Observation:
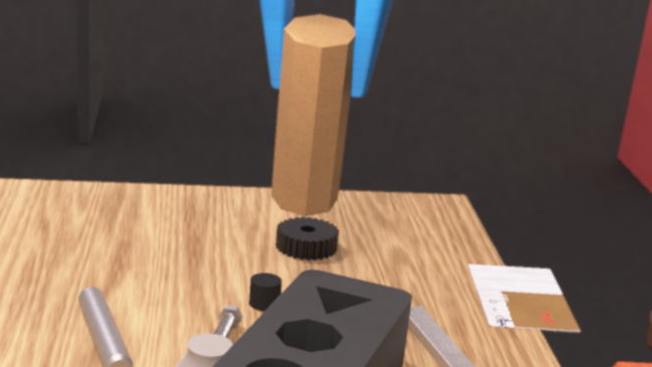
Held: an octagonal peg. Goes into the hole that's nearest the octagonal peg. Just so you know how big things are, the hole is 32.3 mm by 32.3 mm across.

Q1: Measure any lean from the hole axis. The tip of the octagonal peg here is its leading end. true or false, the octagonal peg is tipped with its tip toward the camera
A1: false

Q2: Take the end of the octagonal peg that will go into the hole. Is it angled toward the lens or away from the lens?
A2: Away from the lens

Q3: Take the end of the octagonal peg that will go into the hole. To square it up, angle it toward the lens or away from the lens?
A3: Toward the lens

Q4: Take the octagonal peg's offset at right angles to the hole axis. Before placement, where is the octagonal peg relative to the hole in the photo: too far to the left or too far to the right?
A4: It's too far to the left.

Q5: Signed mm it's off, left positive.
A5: 8.3 mm
